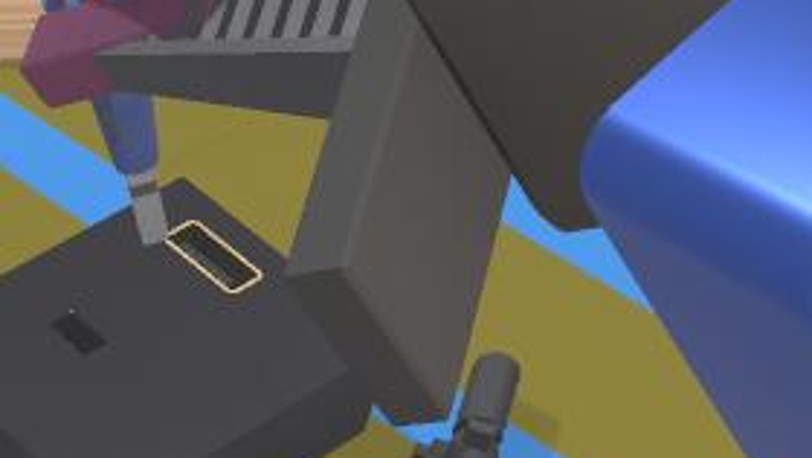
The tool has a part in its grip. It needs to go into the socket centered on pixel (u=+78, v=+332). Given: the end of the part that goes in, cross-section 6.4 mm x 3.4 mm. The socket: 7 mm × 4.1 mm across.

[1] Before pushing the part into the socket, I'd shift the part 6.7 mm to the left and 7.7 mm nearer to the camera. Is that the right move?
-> No. Swing the part's rear end 16 deg to the right and 7 deg further from the camera, pivoting on its tip. Roll it 31 deg anticlockwise, as seen from its rear end. Then make that move, and push it straight in.
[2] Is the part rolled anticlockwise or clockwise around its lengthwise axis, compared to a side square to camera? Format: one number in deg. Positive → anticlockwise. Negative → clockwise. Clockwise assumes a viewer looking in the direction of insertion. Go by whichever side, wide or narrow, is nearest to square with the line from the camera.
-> 1
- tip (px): (151, 225)
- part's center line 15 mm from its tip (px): (132, 143)
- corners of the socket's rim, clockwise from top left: (48, 323), (72, 310), (108, 341), (84, 355)
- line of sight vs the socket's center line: 45 deg
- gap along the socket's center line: 13.1 mm
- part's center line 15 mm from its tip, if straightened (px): (169, 134)
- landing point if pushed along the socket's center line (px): (137, 299)
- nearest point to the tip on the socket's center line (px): (90, 258)
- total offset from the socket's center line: 10.2 mm
